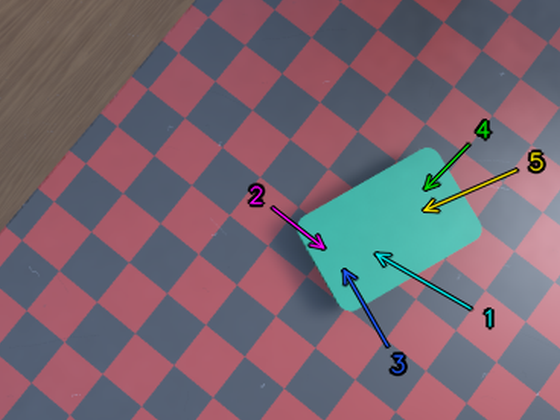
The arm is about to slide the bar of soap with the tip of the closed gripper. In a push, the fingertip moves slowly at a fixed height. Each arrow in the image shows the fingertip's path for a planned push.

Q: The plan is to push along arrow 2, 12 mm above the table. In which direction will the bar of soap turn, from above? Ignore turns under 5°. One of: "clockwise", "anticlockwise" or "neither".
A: anticlockwise

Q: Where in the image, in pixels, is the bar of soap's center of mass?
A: (386, 229)

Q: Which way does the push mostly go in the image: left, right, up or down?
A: right

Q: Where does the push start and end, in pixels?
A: From (272, 207) to (323, 247)
